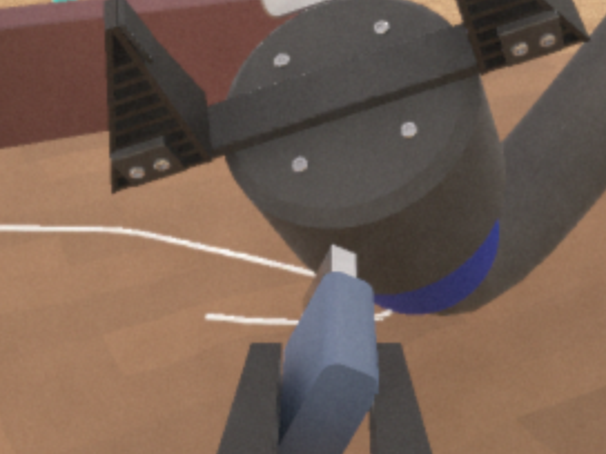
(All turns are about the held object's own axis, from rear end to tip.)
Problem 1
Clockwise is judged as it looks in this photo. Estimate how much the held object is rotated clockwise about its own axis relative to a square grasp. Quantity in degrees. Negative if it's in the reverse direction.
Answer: 25

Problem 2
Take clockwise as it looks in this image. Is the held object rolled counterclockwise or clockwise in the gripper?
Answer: Clockwise
